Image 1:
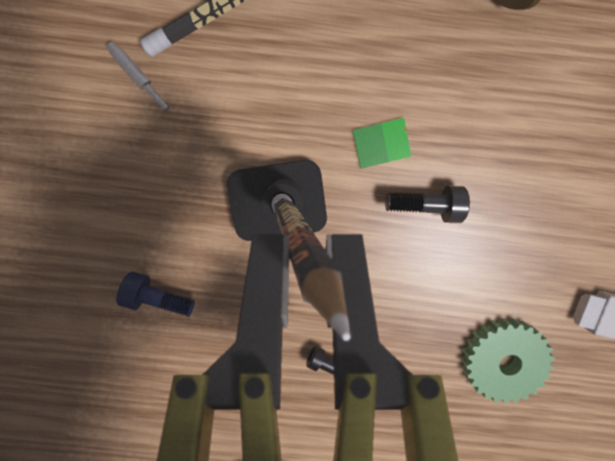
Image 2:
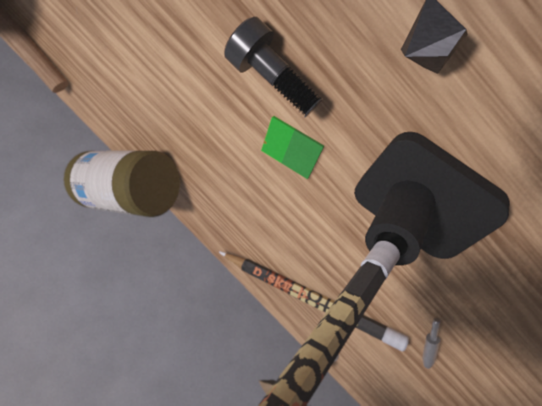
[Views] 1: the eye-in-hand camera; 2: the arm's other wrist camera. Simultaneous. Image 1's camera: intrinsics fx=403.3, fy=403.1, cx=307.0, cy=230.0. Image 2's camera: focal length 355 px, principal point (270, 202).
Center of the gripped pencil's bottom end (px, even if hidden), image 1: (281, 203)
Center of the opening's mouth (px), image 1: (282, 204)
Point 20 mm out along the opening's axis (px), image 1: (279, 210)
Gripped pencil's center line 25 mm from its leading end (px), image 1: (285, 211)
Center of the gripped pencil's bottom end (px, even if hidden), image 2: (387, 250)
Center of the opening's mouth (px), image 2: (391, 245)
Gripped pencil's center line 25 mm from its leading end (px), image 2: (361, 289)
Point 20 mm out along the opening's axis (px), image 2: (376, 279)
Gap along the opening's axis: 3.1 mm
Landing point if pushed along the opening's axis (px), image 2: (389, 245)
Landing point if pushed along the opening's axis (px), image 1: (282, 202)
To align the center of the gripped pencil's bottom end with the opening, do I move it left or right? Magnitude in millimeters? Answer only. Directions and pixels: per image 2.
Right, 0.4 mm
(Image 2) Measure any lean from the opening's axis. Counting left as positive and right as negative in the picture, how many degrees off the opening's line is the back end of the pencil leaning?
7°
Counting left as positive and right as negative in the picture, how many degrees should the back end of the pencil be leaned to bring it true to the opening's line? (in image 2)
-7°
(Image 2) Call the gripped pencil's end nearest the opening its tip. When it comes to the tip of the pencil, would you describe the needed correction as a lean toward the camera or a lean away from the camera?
Toward
